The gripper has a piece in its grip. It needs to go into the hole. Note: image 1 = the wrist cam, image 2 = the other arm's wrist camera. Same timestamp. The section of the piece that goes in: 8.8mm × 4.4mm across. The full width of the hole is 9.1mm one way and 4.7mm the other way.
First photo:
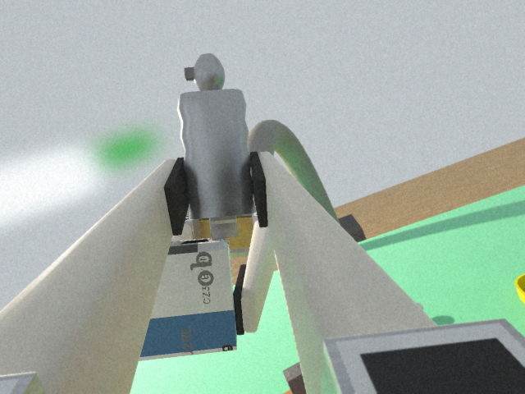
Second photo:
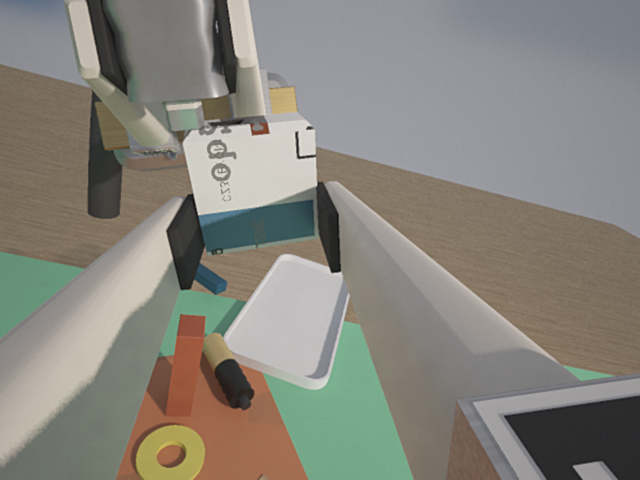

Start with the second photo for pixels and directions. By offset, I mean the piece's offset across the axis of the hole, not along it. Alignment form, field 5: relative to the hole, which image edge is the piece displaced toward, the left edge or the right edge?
Left edge
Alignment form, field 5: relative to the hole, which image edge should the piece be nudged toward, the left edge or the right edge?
Right edge
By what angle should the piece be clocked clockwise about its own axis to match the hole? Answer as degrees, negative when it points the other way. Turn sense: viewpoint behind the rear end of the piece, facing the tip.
0
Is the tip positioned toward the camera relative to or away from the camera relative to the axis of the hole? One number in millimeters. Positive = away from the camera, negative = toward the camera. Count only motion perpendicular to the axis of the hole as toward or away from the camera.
-1
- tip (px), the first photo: [225, 237]
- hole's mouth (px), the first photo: [195, 241]
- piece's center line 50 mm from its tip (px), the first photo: [210, 84]
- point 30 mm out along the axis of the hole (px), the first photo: [186, 148]
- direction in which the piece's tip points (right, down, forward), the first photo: [0.09, 0.99, 0.03]
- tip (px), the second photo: [186, 127]
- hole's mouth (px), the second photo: [226, 123]
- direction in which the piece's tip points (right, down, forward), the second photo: [0.03, 0.85, 0.52]
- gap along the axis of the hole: 0 mm
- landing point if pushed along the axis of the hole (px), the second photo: [186, 128]
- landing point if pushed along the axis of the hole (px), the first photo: [225, 237]
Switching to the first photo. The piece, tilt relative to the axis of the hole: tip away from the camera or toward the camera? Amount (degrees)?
toward, 1°
